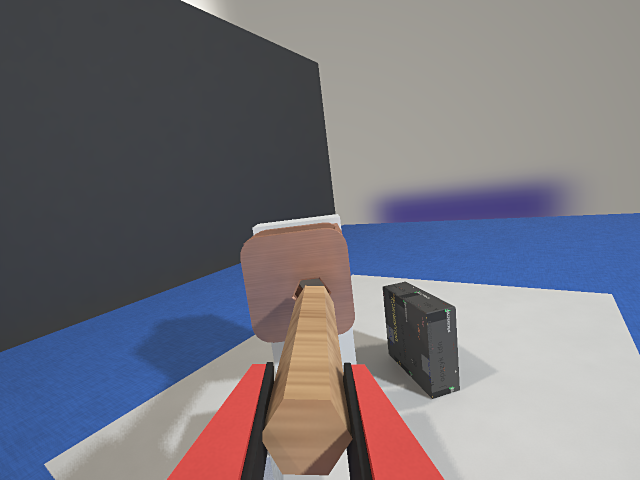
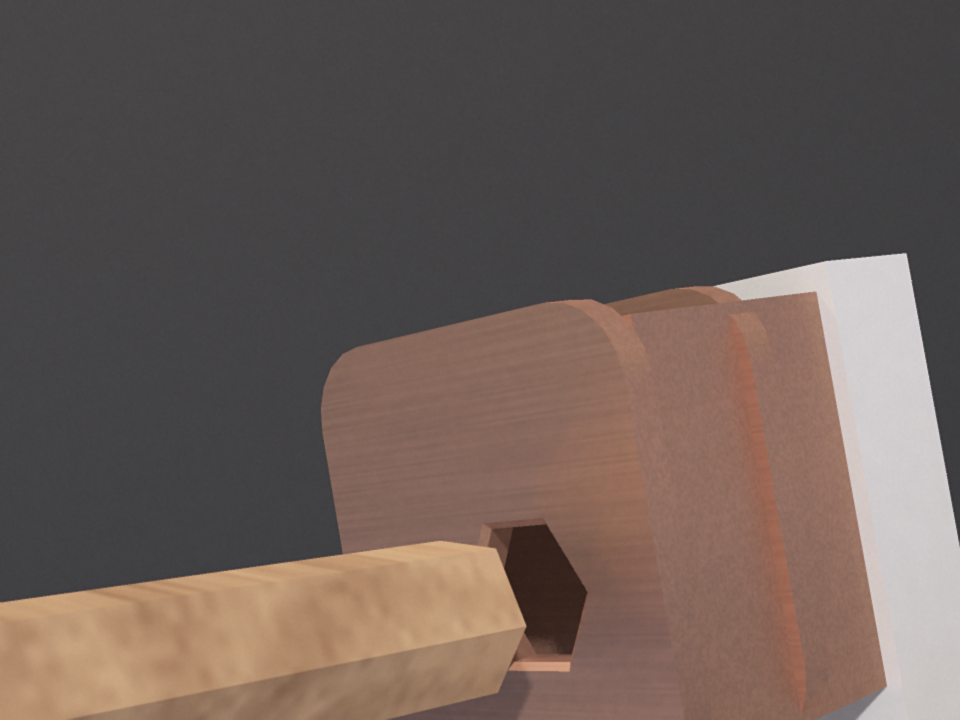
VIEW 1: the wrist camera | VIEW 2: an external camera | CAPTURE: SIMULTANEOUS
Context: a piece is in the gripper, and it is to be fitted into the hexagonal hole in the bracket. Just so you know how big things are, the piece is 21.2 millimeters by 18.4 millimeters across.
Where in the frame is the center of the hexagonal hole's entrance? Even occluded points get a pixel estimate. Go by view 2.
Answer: (524, 595)

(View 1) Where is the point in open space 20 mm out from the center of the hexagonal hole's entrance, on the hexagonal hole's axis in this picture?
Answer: (311, 307)

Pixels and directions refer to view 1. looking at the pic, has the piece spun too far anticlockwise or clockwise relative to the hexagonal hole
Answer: clockwise

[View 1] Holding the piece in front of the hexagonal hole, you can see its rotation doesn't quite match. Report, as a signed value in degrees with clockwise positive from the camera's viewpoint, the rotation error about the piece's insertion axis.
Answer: +8.3 degrees

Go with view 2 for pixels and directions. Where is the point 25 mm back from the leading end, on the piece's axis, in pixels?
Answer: (313, 644)

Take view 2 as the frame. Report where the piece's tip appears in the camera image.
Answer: (468, 615)

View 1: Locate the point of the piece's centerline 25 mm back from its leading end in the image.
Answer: (313, 317)

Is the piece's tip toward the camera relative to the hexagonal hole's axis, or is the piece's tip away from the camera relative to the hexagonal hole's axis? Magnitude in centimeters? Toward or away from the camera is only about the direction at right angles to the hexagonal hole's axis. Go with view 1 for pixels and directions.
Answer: 0.02 cm toward

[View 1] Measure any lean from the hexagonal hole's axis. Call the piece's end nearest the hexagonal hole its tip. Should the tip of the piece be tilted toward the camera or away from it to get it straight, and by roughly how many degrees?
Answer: Toward the camera, 4.4°

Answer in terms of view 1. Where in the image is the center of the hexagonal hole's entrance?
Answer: (311, 294)

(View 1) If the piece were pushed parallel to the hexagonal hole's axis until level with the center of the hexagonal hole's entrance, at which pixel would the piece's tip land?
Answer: (314, 294)

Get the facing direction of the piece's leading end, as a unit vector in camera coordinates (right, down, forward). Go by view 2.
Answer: [0.73, -0.02, 0.68]

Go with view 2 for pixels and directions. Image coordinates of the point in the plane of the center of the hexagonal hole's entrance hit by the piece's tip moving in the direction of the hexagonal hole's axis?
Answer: (534, 595)

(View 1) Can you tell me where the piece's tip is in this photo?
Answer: (314, 302)

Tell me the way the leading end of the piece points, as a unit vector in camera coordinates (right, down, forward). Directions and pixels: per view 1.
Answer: [0.00, -0.10, 1.00]
